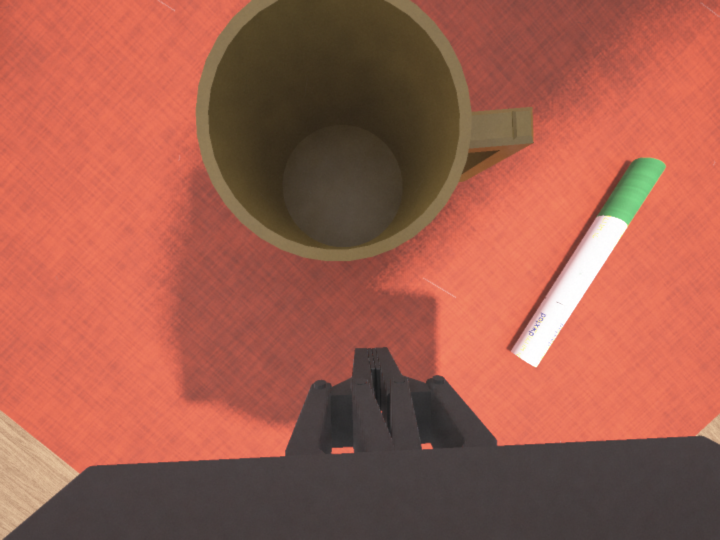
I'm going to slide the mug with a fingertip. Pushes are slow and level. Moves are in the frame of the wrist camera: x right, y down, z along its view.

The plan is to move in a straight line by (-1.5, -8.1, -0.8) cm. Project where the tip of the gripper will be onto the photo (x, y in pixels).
(342, 210)

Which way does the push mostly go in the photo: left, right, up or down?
up

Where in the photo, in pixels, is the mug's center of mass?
(354, 170)

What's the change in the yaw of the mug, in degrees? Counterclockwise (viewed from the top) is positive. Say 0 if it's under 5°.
-11

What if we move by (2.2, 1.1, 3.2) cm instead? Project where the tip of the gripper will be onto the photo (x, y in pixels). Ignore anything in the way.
(403, 366)

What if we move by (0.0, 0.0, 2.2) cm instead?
(370, 353)

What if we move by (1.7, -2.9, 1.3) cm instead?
(400, 307)
